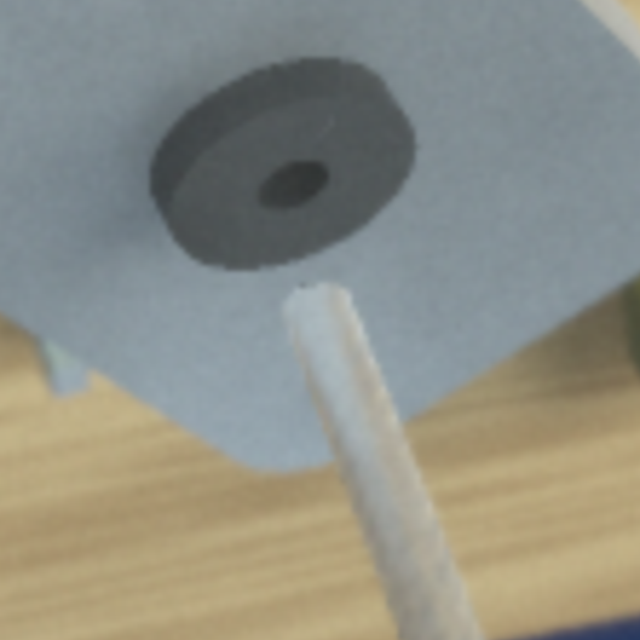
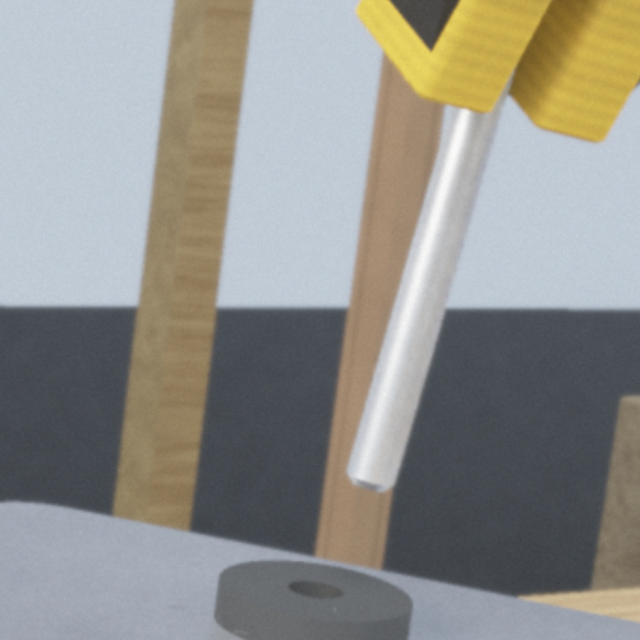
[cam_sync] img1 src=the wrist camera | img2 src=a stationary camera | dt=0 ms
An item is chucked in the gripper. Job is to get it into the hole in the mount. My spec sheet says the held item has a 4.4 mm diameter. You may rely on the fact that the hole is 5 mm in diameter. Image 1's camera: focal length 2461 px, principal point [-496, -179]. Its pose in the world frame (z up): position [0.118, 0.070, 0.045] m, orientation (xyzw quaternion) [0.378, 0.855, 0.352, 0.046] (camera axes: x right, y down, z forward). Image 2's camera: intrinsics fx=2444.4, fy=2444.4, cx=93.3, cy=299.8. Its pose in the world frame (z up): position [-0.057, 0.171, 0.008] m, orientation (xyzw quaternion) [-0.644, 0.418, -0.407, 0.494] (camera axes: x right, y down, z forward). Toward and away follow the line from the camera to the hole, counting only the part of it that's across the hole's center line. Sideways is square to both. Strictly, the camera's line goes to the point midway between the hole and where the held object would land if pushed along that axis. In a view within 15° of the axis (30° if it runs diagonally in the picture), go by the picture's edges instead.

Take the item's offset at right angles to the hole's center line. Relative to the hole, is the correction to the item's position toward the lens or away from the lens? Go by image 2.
Toward the lens

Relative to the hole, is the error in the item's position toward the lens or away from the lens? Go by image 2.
Away from the lens

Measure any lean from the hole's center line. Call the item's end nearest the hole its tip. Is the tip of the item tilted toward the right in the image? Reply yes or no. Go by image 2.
no

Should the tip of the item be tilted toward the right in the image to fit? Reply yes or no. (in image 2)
yes

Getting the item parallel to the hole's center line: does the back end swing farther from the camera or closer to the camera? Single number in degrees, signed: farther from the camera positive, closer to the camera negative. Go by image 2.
-4

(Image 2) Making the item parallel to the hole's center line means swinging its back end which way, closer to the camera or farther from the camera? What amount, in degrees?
4° closer
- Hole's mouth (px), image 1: [292, 185]
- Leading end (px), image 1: [312, 296]
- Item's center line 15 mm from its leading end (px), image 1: [385, 491]
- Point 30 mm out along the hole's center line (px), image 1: [510, 566]
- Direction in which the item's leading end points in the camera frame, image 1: [-0.04, -0.62, 0.78]
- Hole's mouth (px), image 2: [315, 589]
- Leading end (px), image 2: [367, 486]
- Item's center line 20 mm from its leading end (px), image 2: [429, 272]
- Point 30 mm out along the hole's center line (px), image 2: [359, 263]
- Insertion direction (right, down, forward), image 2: [-0.11, 0.98, 0.18]
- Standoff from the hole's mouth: 9.9 mm
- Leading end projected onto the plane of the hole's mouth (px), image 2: [353, 591]
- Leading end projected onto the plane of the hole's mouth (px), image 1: [248, 182]
